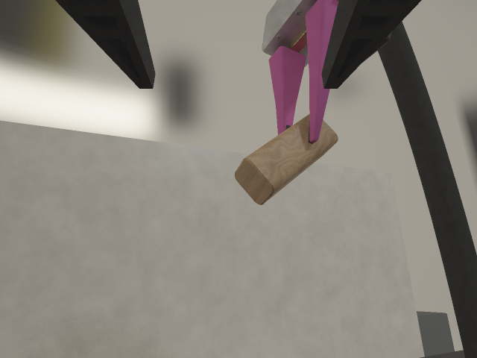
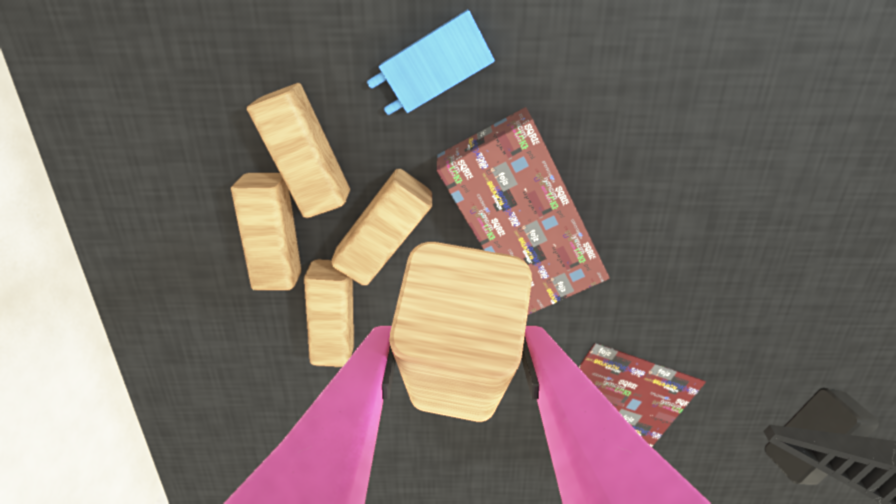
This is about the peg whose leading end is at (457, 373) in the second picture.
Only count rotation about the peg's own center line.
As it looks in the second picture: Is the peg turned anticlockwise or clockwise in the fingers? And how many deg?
11° clockwise

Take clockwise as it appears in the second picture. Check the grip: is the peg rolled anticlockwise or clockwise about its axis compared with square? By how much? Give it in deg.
11° clockwise

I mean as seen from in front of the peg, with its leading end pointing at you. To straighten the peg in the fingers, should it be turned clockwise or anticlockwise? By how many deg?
11° clockwise

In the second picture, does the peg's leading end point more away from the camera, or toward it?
Away

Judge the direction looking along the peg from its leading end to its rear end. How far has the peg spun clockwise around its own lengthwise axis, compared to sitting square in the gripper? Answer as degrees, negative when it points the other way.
-11
